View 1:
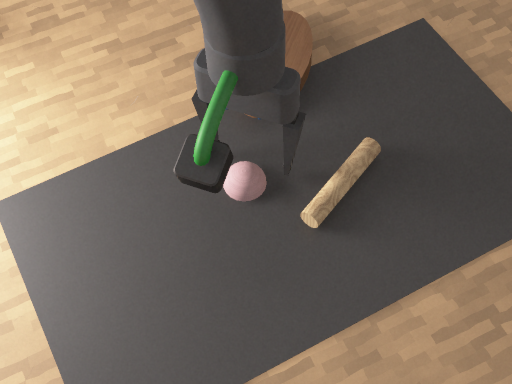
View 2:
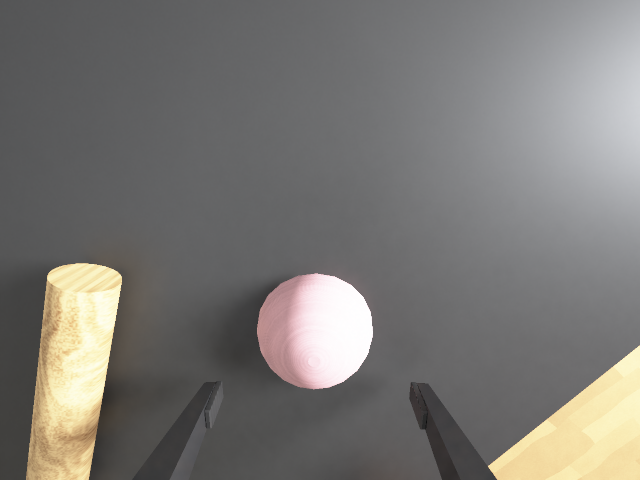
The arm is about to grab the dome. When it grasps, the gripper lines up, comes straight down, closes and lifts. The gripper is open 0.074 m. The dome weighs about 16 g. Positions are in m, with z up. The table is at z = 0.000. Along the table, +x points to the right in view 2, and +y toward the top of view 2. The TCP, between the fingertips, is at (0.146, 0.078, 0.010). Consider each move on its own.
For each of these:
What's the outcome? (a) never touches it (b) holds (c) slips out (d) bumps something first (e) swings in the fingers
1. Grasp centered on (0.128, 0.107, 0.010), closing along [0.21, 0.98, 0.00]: c
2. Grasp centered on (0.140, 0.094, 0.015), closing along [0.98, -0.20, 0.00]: c
